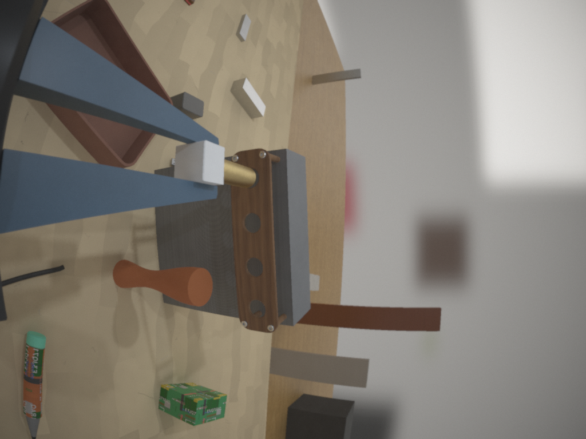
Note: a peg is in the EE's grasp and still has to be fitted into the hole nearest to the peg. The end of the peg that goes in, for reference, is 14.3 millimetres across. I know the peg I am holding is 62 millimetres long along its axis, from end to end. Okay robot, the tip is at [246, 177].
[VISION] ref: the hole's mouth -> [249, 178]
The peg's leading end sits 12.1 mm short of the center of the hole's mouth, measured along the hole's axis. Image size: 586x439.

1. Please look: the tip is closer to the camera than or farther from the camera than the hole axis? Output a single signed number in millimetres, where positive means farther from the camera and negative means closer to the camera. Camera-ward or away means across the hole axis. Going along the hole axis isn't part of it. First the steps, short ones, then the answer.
Tip at [246, 177], hole at [249, 178]
Gap along the axis ≈ 12.1 mm
Pushed straight in, it lands at [255, 179]
Its miss has a component of 5.4 px closer to the camera
Scale that way ≈ 1.17 px/mm
Offset = 5.4 / 1.17 = 4.6 mm
Final answer: -4.6

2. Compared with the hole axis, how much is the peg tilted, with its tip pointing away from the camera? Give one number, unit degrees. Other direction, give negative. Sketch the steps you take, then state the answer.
If it were straight, the peg would be seen about 32° from end-on
It's seen about 30° from end-on
Its back end leans 32 - 30 = 2° closer to the camera, so its tip points farther from the camera
Final answer: +2

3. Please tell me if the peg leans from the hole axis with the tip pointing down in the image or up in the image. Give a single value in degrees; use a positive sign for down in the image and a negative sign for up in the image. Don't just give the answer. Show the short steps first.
Tip at [246, 177]
50 mm back along its center line: [202, 165]
If it were straight, that would be at [199, 171]
The difference has a component of 5.6 px up in the image
At about 1.85 px/mm, that's 5.6 / 1.85 = 3.0 mm
Its back end leans asin(3.0 / 50) = 3° that way, so its tip points down in the image
Final answer: +3

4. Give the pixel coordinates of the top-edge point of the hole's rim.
[251, 168]

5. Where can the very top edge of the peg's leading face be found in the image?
[248, 167]

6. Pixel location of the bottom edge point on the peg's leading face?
[244, 187]

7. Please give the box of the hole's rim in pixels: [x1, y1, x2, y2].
[241, 168, 258, 188]

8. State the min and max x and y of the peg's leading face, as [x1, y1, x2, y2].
[237, 167, 255, 188]

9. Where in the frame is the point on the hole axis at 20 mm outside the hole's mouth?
[234, 175]

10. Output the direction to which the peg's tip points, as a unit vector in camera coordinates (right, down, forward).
[0.33, 0.00, 0.95]
